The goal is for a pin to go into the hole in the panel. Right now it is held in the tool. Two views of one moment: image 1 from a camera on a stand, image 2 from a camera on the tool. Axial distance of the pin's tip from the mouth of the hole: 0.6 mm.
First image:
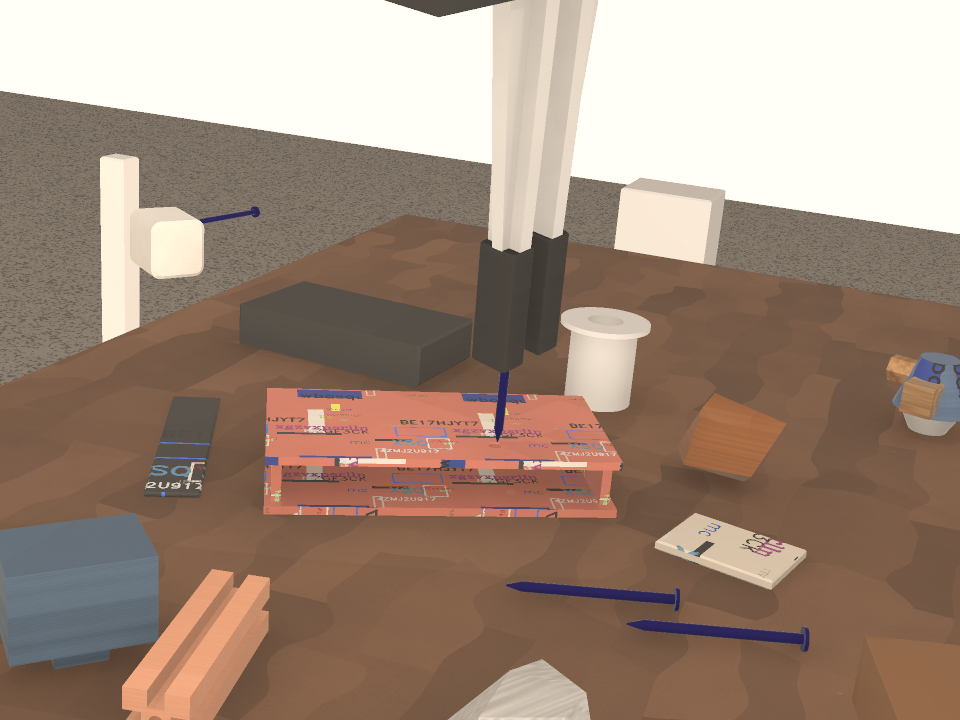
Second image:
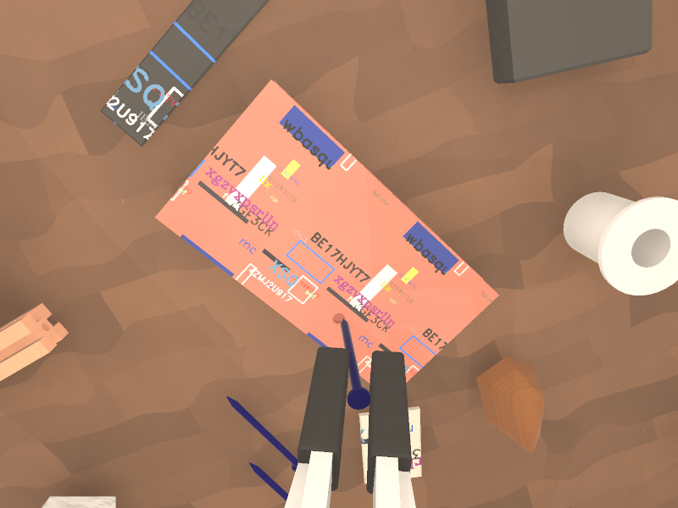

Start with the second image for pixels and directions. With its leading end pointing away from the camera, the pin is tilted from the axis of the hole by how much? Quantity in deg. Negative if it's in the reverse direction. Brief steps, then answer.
If it were straight, the pin would be seen about 27° from end-on
It's seen about 28° from end-on
Its back end leans 28 - 27 = 1° away from the camera, so its leading end points toward the camera
So: -1

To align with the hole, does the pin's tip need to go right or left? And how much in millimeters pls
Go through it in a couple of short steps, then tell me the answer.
Leading end at [343, 319], hole at [339, 319]
Gap along the axis ≈ 0.6 mm
Pushed straight in, it lands at [343, 318]
Its miss has a component of 4.4 px right
Scale that way ≈ 2.75 px/mm
Offset = 4.4 / 2.75 = 1.6 mm
So: 1.6 mm left

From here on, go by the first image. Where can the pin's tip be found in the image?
[497, 441]

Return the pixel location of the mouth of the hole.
[494, 444]

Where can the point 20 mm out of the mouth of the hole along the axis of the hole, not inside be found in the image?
[500, 385]

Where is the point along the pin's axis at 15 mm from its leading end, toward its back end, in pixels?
[502, 397]

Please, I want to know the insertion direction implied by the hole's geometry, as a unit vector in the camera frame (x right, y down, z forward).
[-0.08, 0.94, 0.32]

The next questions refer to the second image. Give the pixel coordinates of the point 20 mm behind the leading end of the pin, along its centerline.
[349, 347]

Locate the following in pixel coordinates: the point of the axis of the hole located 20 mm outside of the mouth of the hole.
[343, 346]

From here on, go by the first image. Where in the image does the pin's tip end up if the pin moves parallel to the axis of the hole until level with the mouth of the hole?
[497, 443]

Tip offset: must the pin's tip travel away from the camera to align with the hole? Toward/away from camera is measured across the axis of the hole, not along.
No
